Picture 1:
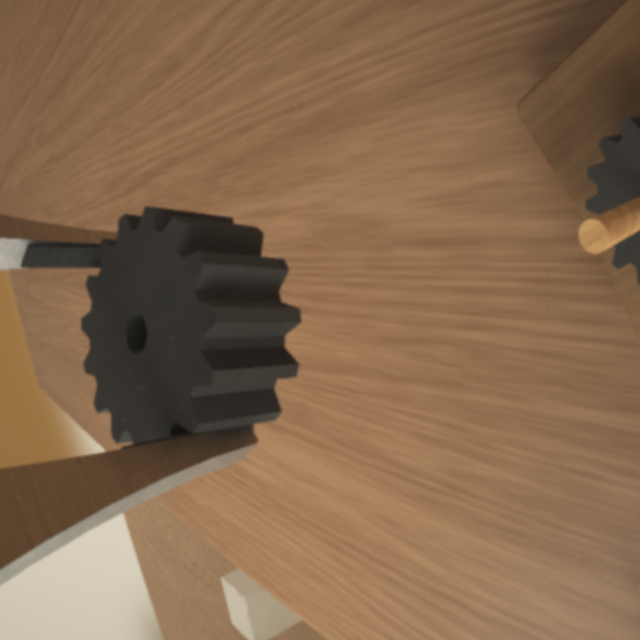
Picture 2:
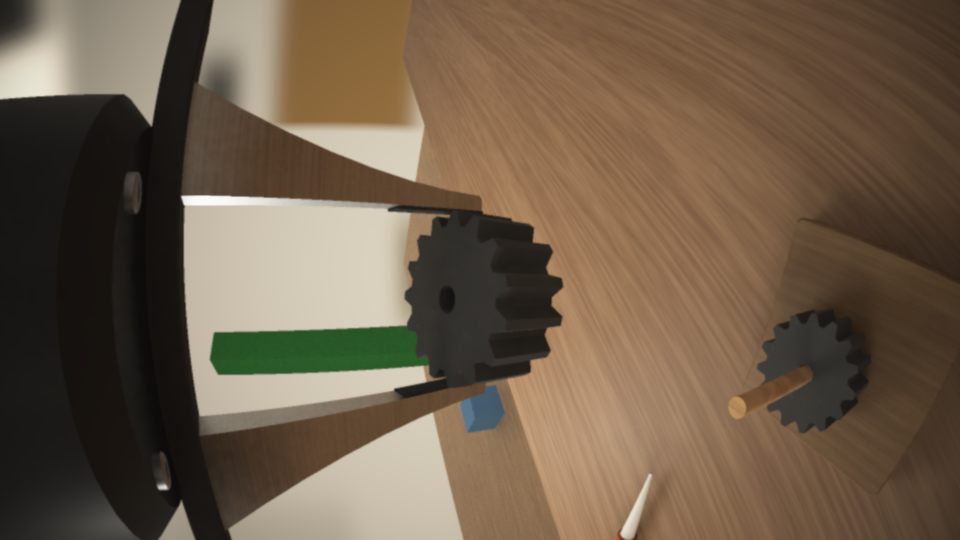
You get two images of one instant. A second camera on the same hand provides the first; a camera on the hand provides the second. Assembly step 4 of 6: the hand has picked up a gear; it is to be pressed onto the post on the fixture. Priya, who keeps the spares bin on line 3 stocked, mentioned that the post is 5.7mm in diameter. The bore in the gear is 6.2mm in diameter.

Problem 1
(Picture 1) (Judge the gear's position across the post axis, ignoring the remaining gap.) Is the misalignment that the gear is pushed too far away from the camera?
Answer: Yes
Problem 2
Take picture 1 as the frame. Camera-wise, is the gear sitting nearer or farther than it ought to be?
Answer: farther
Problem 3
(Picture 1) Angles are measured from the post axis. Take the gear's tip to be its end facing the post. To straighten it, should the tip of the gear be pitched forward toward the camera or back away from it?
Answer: The tip should be pitched forward toward the camera.
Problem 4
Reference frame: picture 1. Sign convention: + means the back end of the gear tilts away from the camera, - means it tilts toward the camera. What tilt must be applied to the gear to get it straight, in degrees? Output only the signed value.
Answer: +15
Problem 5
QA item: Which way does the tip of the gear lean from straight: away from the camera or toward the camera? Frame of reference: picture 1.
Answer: The tip leans 15° away from the camera.
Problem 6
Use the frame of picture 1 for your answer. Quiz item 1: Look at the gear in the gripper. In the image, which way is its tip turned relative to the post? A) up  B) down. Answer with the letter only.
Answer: B
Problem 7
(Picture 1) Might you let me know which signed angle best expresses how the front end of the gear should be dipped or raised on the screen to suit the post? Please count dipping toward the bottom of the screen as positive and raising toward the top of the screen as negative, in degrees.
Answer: -13°
